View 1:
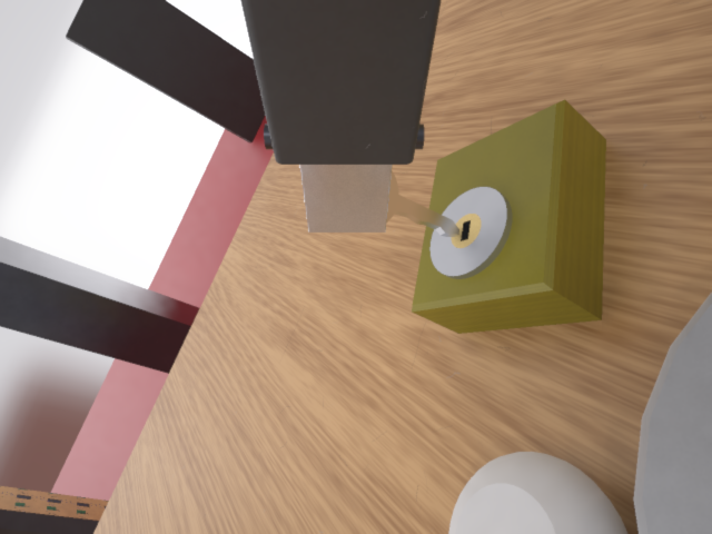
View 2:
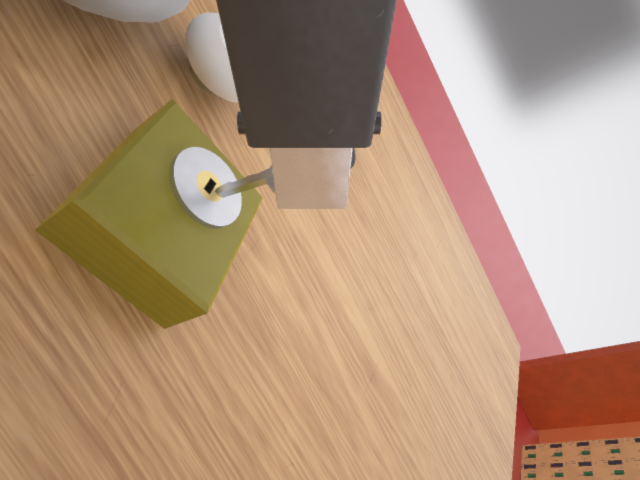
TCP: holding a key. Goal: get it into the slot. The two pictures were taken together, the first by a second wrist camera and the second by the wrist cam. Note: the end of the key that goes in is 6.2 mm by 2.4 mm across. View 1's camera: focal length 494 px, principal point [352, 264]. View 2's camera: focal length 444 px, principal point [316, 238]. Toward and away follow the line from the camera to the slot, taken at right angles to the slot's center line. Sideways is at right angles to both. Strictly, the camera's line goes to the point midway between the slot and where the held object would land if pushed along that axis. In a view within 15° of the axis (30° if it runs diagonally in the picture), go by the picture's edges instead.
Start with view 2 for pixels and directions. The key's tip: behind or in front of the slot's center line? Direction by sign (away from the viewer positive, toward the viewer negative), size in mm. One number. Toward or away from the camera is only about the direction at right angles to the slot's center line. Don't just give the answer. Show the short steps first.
View 2: tip at [217, 192], slot at [210, 186]
View 1: tip at [456, 233], slot at [465, 230]
Let g be the gap along the axis, d the offset away from view 2's camera, and s the offset downward in view 2
s ≈ 3.2 mm
In view 2 it looks 1.1 mm out along the axis: 0.75 g + 0.66 d - 0.01 s = 1.1
In view 1 it looks 2.2 mm across the axis (down is positive): 0.95 d + 0.31 s = 2.2
Solving: g = 0.4 mm, d = 1.3 mm
=> 1.3

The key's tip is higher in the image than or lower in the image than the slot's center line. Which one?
lower

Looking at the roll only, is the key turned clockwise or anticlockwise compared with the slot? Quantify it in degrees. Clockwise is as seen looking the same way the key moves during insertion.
3° anticlockwise

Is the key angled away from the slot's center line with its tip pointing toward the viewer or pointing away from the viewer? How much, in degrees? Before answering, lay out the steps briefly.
Tip at [217, 192]
20 mm back along its center line: [261, 177]
If it were straight, that would be at [255, 170]
The difference has a component of 1.7 px away from the viewer
At about 1.67 px/mm, that's 1.7 / 1.67 = 1.0 mm
Its tail end leans asin(1.0 / 20) = 3° that way, so its tip points toward the viewer
=> 3° toward

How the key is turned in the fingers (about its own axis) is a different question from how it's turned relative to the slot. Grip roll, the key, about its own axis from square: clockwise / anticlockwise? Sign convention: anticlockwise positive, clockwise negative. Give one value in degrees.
-14
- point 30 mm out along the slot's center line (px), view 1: [396, 187]
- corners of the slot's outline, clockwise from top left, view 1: [463, 222], [471, 219], [468, 239], [460, 241]
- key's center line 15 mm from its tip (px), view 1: [418, 215]
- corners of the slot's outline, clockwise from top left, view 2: [210, 177], [216, 183], [209, 194], [203, 188]
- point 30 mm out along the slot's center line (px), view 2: [269, 150]
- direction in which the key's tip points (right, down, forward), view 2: [-0.87, 0.20, 0.45]
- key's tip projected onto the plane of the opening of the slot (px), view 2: [216, 192]
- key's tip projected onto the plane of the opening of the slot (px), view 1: [457, 233]
